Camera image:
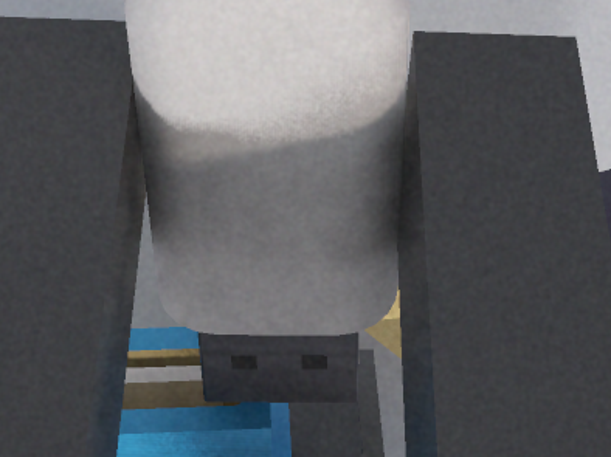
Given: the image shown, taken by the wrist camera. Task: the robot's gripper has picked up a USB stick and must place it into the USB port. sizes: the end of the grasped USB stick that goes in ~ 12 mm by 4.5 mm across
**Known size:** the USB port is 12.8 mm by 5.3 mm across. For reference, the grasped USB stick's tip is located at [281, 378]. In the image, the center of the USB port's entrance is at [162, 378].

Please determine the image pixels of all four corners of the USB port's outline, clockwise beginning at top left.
[83, 352], [241, 346], [243, 405], [80, 411]
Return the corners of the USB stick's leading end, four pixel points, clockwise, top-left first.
[207, 353], [357, 354], [358, 404], [203, 403]
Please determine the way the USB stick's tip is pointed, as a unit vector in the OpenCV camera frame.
[0.02, 0.77, 0.64]
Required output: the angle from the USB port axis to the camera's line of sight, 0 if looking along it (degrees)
33
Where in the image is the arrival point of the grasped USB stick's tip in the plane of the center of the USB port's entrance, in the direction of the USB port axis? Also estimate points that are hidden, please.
[281, 387]
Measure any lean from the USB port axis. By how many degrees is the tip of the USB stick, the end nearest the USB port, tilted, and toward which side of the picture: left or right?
2° to the right
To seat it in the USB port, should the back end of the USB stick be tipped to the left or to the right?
right
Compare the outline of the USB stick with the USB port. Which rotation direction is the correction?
Counterclockwise
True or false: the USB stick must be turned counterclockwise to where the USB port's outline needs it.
True
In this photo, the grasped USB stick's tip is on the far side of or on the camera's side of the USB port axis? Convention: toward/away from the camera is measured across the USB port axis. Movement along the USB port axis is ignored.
camera's side
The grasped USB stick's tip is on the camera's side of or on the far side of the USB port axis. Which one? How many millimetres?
1.2 mm to the camera's side
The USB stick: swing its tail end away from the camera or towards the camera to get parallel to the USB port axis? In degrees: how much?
0°
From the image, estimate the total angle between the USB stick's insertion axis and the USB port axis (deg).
2
